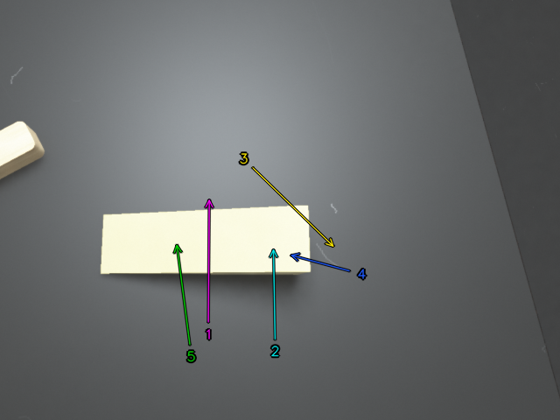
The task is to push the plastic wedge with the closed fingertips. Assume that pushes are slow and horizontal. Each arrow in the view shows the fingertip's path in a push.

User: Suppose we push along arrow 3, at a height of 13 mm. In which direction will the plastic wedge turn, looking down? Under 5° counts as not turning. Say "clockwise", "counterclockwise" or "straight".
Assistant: clockwise
